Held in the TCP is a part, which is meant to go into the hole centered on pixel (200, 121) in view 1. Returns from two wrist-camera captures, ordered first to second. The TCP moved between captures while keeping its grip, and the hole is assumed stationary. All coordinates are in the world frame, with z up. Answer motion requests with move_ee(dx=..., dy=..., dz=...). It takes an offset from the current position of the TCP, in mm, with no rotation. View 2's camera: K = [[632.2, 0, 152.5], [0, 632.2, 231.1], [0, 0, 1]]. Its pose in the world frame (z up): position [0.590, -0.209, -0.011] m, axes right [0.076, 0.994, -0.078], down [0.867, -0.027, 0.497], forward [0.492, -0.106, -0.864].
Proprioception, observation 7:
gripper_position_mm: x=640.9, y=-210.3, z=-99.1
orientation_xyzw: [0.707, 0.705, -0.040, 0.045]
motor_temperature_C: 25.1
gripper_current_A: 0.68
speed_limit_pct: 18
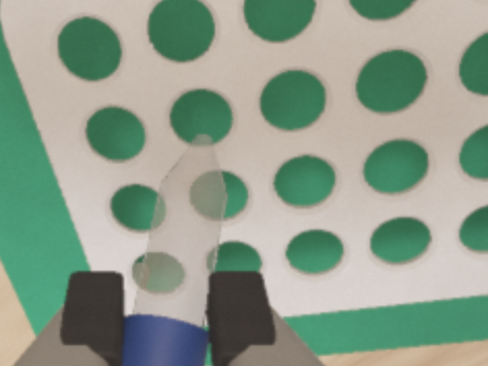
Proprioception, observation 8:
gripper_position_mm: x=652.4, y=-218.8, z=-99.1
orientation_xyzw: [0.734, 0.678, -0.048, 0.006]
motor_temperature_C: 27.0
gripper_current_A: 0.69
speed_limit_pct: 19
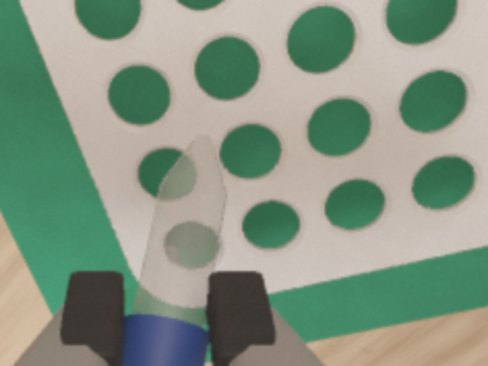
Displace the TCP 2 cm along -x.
move_ee(dx=-20.0, dy=0.0, dz=0.0)

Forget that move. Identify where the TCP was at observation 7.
x=640.9, y=-210.3, z=-99.1

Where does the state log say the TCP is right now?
x=652.4, y=-218.8, z=-99.1
